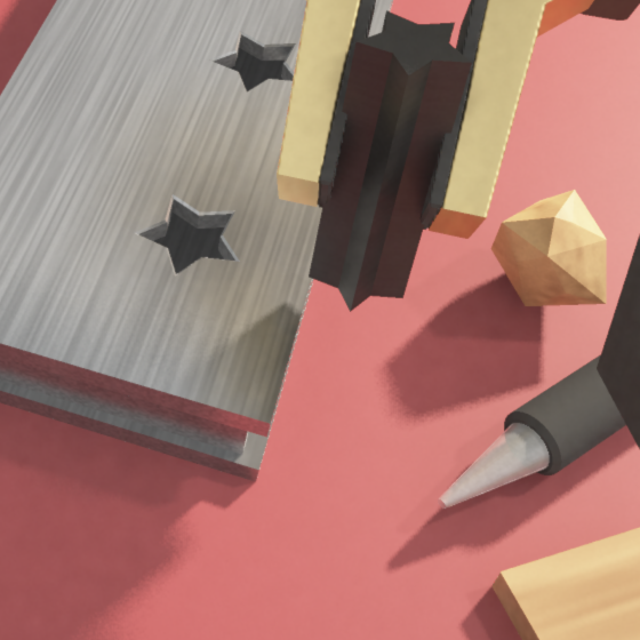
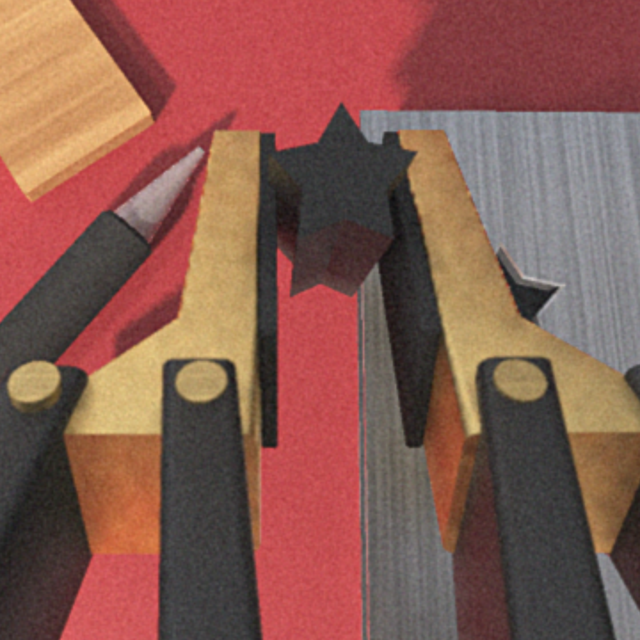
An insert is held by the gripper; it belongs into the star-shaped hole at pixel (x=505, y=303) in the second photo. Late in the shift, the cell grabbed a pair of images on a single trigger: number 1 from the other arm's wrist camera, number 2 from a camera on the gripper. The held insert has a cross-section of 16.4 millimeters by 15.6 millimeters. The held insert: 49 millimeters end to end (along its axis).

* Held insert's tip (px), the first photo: [357, 277]
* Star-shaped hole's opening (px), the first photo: [191, 234]
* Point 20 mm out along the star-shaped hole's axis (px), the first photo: [200, 159]
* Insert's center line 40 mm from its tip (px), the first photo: [402, 94]
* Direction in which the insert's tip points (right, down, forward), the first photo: [-0.01, 0.72, 0.70]
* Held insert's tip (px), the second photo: [319, 255]
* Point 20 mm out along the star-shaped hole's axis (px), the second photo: [536, 276]
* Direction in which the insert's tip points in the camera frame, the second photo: [0.01, 0.30, 0.95]
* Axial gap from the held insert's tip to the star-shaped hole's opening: 7 mm
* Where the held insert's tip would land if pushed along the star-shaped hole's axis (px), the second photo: [318, 265]
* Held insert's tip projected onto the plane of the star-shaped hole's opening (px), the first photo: [349, 302]
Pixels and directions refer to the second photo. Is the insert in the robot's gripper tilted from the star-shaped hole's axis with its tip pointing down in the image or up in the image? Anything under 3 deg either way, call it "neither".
Up
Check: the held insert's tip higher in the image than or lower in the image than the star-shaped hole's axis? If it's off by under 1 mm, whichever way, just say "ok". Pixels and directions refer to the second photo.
Higher
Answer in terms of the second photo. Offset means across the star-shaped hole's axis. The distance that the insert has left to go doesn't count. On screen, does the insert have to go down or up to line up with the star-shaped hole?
Down
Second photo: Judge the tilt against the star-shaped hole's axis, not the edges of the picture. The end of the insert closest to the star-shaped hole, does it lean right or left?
It leans left.
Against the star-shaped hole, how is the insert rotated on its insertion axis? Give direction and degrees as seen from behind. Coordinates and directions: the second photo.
Anticlockwise 2°
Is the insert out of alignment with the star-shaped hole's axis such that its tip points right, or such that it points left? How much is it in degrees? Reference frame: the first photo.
Right, 1 deg
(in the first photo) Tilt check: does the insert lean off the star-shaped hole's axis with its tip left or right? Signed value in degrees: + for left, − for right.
-1
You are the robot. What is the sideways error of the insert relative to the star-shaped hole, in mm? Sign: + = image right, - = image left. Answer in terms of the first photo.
+31 mm
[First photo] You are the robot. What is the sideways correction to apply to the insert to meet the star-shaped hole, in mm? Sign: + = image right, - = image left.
-31 mm
